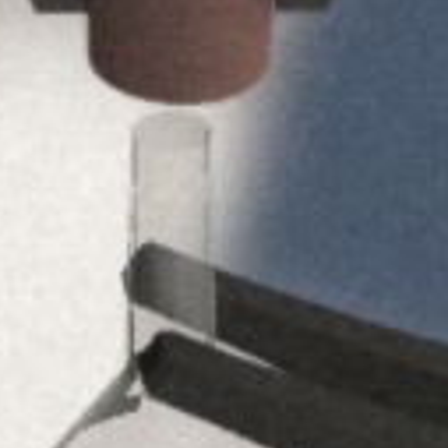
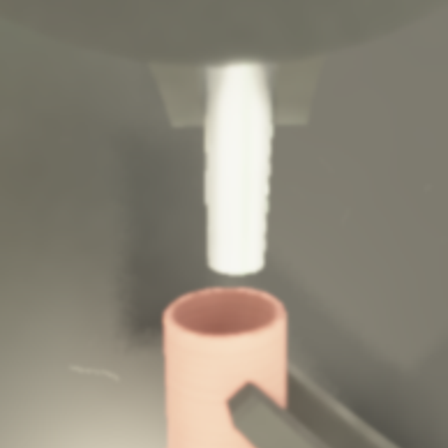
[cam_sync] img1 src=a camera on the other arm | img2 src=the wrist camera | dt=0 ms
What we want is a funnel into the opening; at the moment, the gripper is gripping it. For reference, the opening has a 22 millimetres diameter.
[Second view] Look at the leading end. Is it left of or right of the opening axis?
right

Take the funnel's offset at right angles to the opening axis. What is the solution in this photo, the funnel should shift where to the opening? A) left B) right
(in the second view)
A

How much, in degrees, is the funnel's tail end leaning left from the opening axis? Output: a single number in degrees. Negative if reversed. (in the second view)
-2

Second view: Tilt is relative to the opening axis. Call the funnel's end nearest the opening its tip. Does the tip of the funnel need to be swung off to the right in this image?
Yes.

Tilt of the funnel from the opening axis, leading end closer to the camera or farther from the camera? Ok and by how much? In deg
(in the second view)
farther, 1°
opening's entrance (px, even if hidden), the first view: (178,57)
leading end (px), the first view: (171,130)
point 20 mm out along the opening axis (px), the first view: (173,176)
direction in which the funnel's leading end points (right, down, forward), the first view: [0.02, -0.89, -0.45]
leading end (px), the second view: (235,262)
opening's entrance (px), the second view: (224,311)
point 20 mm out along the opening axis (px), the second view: (222,219)
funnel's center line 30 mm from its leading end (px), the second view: (238,121)
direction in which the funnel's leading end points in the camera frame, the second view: [-0.03, 0.97, 0.23]
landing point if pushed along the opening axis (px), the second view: (236,309)
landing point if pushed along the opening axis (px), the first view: (173,67)
